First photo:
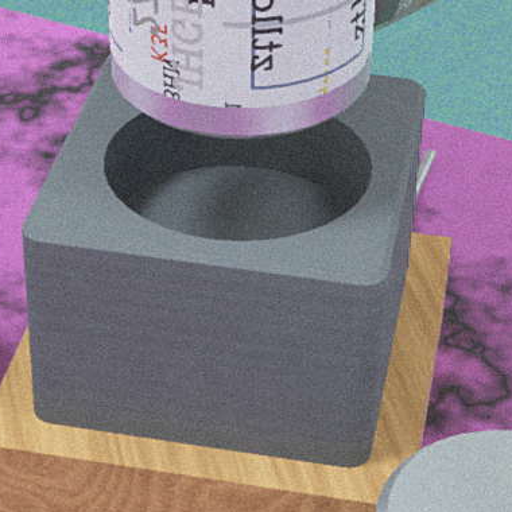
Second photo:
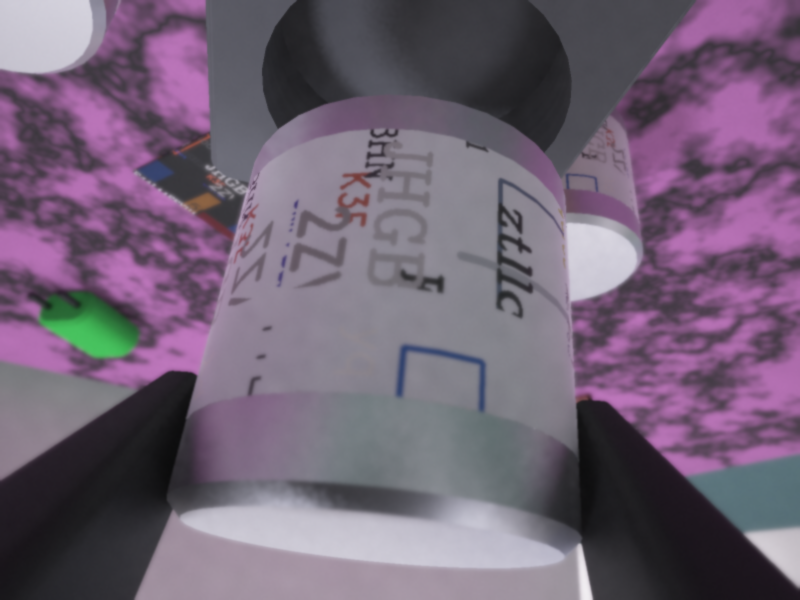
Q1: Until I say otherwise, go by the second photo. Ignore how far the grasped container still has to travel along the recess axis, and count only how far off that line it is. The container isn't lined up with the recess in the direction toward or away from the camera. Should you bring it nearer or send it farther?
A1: Nearer
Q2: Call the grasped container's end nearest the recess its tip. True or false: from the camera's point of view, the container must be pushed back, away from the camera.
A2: False
